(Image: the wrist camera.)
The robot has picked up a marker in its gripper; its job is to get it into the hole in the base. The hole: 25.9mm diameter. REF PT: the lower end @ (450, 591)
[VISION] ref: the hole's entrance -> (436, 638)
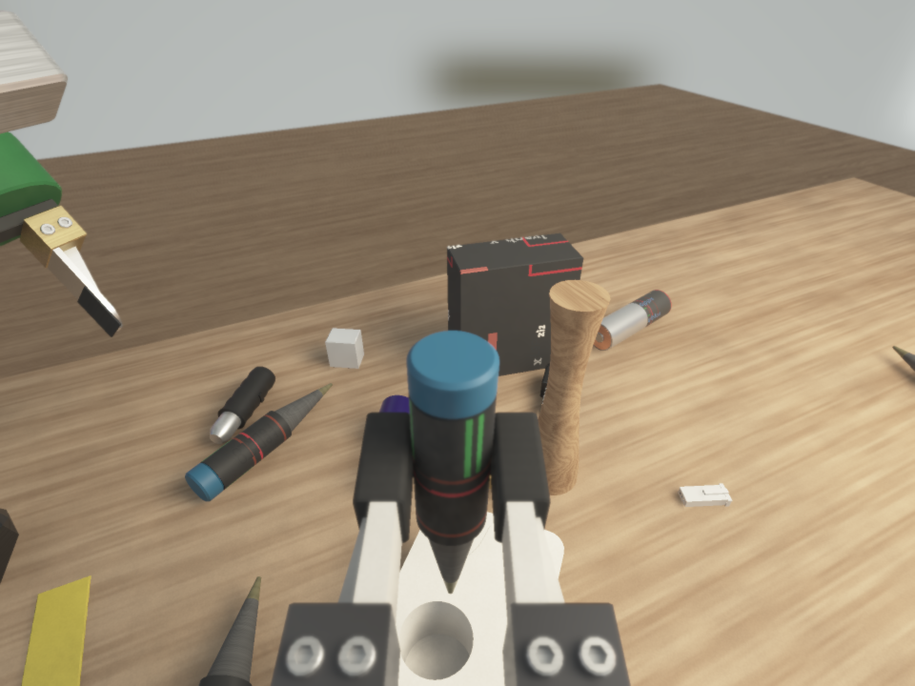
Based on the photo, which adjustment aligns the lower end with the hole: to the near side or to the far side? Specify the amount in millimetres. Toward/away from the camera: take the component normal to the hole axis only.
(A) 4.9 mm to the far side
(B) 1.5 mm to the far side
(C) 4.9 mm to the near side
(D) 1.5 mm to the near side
D

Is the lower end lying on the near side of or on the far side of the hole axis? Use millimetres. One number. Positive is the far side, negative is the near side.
1.5

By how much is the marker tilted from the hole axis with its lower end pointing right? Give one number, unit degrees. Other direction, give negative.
-1
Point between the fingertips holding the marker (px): (452, 434)
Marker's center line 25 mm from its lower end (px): (450, 547)
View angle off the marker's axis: 27°
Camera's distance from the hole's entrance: 20.5 cm
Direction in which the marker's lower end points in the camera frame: [-0.01, 0.79, 0.62]

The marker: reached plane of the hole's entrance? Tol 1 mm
No
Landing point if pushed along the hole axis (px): (451, 632)
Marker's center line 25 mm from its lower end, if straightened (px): (449, 547)
